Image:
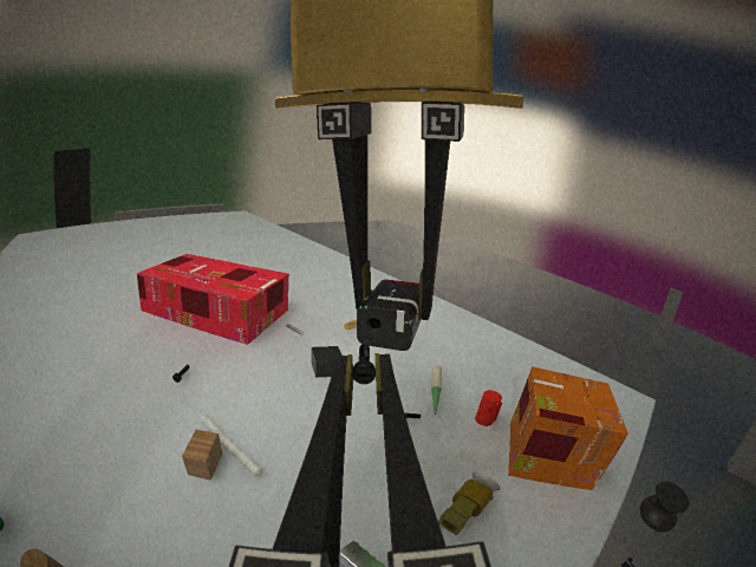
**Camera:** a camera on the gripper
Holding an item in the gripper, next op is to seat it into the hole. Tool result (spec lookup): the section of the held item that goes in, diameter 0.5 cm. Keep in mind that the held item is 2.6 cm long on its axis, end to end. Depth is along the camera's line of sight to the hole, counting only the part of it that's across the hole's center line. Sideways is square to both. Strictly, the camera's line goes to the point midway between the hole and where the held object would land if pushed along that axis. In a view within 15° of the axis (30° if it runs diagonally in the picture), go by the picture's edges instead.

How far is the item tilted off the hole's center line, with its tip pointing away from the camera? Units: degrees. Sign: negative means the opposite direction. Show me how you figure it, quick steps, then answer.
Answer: Tip at (364, 348)
20 mm back along its center line: (364, 368)
If it were straight, that would be at (350, 370)
The difference has a component of 7.9 px closer to the camera
At about 1.84 px/mm, that's 7.9 / 1.84 = 4.3 mm
Its rear end leans asin(4.3 / 20) = 12° that way, so its tip points farther from the camera
Answer: 12

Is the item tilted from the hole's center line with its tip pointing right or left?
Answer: left

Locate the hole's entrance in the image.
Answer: (373, 324)

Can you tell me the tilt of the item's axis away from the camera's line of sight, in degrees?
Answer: 26°

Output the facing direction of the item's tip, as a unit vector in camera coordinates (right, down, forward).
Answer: [-0.04, -0.28, 0.96]

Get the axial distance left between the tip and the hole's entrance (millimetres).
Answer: 24.0 mm

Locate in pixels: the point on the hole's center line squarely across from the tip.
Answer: (359, 346)

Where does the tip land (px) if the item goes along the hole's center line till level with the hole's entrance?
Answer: (378, 325)
